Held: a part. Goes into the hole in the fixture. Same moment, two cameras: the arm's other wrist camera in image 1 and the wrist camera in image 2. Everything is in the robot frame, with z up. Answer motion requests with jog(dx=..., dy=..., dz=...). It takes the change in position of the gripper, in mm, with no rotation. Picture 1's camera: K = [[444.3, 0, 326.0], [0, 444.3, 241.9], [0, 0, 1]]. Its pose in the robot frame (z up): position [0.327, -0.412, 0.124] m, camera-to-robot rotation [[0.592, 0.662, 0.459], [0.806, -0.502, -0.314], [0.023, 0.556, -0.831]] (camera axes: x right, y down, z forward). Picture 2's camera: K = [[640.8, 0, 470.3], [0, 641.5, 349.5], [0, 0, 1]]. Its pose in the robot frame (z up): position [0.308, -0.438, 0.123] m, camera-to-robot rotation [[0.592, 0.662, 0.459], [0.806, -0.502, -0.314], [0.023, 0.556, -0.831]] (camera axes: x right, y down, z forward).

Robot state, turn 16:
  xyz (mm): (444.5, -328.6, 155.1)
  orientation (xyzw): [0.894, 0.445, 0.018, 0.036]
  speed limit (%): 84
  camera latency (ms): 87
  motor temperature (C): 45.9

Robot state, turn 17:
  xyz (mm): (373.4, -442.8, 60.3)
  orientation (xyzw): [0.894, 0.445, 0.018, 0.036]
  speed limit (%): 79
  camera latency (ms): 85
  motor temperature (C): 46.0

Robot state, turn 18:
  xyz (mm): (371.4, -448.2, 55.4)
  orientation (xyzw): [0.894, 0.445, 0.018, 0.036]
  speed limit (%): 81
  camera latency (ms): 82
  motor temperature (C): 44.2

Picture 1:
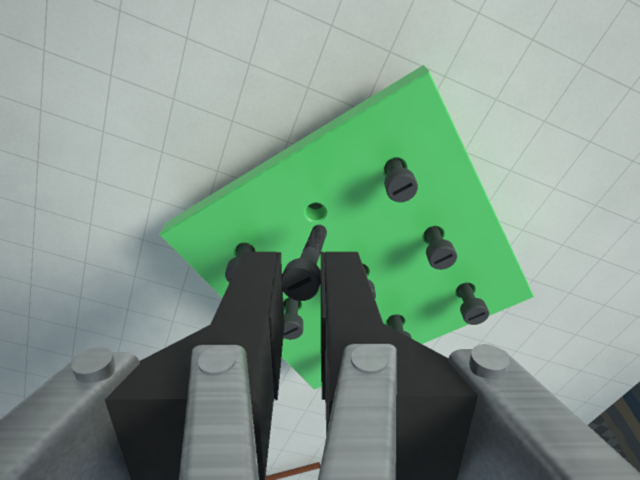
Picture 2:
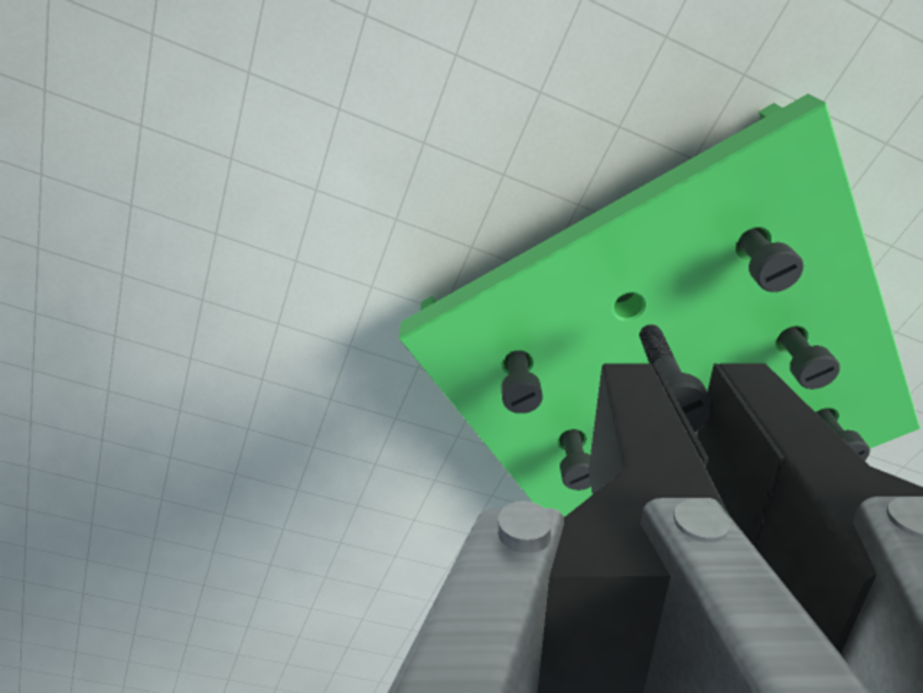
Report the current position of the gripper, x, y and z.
(371.4, -448.2, 55.4)
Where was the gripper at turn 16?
(444.5, -328.6, 155.1)
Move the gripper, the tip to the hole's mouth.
jog(dx=0.4, dy=-1.4, dz=-11.6)
